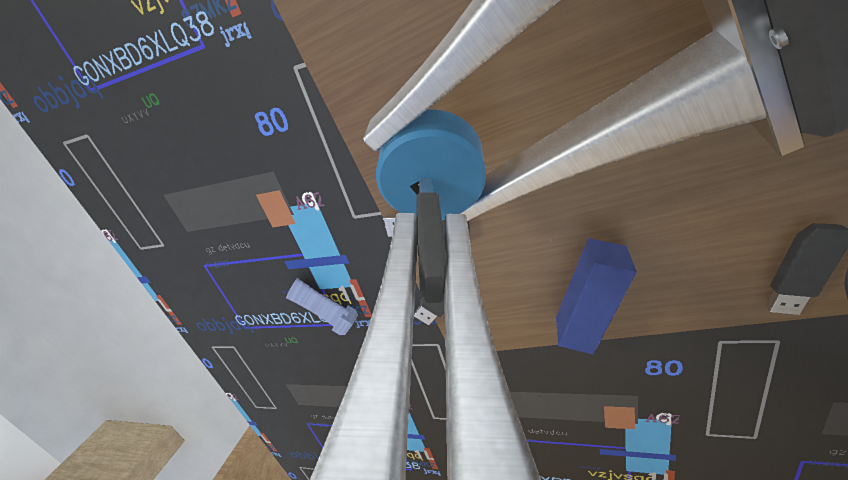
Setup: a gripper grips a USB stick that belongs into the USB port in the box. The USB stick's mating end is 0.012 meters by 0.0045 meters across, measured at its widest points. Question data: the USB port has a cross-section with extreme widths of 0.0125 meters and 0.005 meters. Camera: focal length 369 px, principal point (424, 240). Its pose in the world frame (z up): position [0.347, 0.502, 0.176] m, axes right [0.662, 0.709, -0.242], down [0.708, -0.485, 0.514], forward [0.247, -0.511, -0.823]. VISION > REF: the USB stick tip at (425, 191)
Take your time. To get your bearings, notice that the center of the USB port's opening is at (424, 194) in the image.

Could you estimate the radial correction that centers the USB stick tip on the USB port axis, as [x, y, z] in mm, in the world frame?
[1.4, -2.1, -0.4]
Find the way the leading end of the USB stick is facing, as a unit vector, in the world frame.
[-0.32, -0.09, -0.94]
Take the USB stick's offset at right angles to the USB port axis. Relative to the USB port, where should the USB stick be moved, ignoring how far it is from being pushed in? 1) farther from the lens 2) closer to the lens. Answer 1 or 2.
1
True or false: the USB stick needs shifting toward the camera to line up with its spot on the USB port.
False
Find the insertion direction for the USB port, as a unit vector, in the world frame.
[-0.30, 0.00, -0.95]
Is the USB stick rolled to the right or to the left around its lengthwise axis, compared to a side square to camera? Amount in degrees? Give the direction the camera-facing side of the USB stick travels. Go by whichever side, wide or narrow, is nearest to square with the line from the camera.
right, 4°
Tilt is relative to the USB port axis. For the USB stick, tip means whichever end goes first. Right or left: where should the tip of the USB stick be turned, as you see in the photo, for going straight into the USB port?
right
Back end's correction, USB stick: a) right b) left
b
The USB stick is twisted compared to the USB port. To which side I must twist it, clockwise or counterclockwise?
Counterclockwise
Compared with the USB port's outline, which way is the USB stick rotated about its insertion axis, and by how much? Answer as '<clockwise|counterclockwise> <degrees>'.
clockwise 34
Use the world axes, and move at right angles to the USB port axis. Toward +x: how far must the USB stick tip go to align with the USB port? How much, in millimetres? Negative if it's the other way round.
1
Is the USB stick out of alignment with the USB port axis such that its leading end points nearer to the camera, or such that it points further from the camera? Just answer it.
further
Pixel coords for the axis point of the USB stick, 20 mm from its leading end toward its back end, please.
(428, 226)
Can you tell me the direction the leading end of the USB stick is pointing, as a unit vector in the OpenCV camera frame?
[-0.04, -0.67, 0.74]
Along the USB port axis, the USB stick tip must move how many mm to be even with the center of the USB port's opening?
1 mm
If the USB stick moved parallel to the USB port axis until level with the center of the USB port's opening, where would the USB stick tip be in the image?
(425, 189)
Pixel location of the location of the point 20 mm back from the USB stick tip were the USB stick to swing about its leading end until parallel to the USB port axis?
(424, 228)
